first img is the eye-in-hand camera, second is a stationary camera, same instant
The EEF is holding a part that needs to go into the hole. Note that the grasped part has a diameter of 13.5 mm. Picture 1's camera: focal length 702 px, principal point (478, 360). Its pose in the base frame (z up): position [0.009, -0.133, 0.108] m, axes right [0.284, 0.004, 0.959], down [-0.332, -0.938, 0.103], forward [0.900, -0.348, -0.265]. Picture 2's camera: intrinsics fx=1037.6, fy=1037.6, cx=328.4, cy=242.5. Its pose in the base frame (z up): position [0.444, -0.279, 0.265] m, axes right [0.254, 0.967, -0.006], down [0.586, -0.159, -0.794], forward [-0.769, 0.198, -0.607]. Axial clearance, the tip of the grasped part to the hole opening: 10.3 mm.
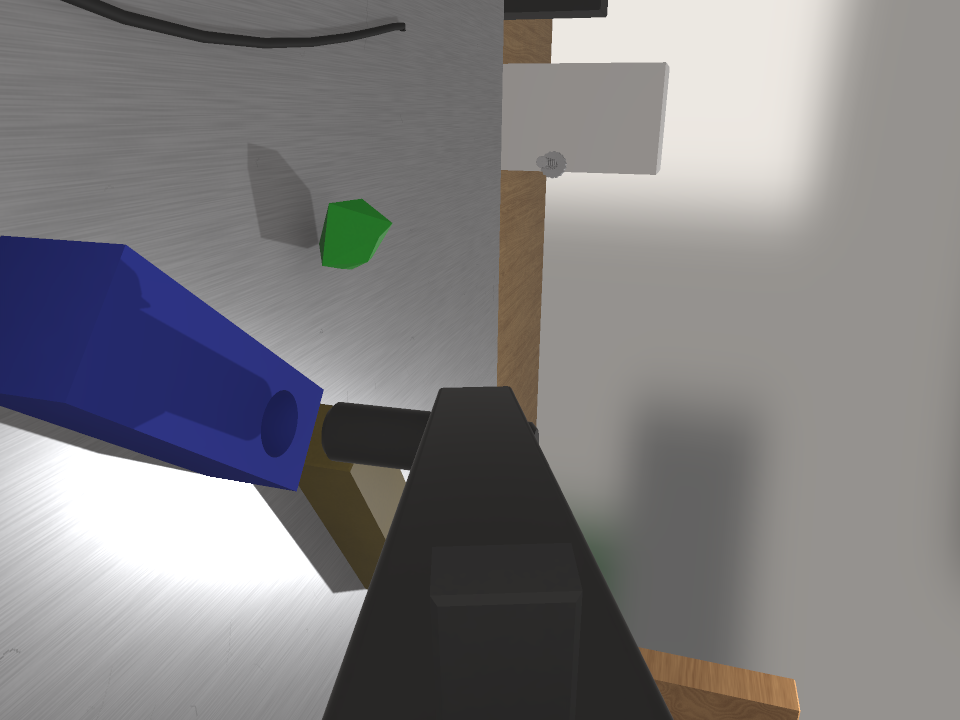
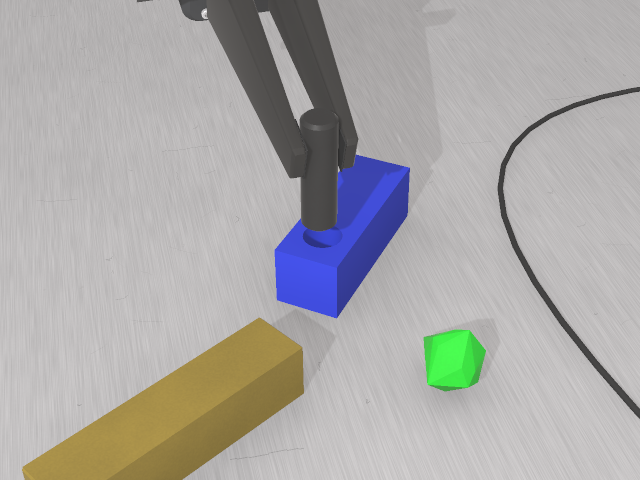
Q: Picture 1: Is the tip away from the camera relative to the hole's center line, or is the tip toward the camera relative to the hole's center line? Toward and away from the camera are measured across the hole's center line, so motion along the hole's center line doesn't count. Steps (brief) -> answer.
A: Picture 1: tip at (331, 430), hole at (280, 423)
Picture 2: tip at (319, 222), hole at (322, 235)
Let g be the gap along the axis, d the offset away from picture 1's camera, and s the offset downward in picture 1
s ≈ -0.1 mm
In picture 1 it looks 11.5 mm out along the axis: 0.86 g + 0.5 d = 11.5
In picture 2 it looks 5.1 mm out along the axis: 0.8 g - 0.58 d + 0.15 s = 5.1
Solving: g = 10.3 mm, d = 5.3 mm
Answer: away

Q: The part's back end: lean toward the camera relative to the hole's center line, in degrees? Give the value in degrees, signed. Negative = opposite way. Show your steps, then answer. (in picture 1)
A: If it were straight, the part would be seen about 64° from end-on
It's seen about 66° from end-on
Its back end leans 66 - 64 = 2° away from the camera, so its tip points toward the camera
Answer: -2
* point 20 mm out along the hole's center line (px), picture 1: (361, 435)
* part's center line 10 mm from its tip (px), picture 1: (372, 435)
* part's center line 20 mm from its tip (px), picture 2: (319, 179)
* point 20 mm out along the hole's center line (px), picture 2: (322, 192)
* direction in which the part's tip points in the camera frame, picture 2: [-0.01, 0.76, 0.65]
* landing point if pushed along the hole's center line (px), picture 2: (319, 243)
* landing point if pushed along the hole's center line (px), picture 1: (292, 424)
